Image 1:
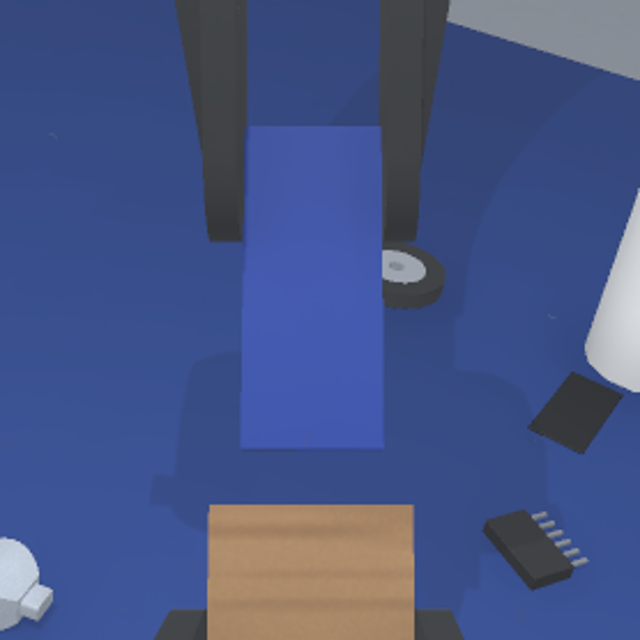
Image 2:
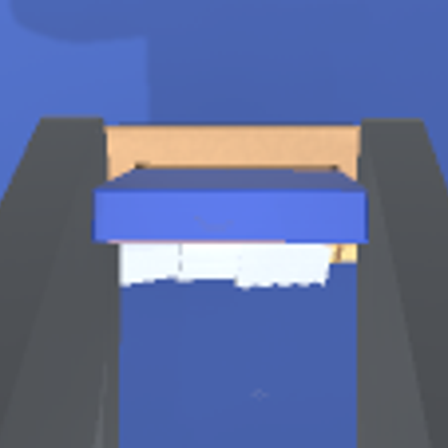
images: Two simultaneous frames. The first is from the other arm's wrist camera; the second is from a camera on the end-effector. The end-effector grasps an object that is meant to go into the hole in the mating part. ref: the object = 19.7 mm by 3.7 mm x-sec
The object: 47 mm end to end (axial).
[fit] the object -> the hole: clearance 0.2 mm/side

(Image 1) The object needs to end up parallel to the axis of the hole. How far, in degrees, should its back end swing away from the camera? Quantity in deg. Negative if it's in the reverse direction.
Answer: 0
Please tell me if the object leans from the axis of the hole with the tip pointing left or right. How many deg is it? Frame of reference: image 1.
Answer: 0°
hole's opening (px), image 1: [311, 505]
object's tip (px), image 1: [312, 450]
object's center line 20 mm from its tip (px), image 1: [312, 309]
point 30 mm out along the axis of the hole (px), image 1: [312, 292]
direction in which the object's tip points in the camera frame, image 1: [0.00, 0.99, -0.17]
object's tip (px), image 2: [236, 189]
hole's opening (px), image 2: [236, 185]
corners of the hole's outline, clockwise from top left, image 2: [134, 164], [338, 164], [338, 206], [133, 206]
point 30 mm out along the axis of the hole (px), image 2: [232, 198]
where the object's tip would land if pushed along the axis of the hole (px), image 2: [237, 186]
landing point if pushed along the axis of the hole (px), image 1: [312, 505]
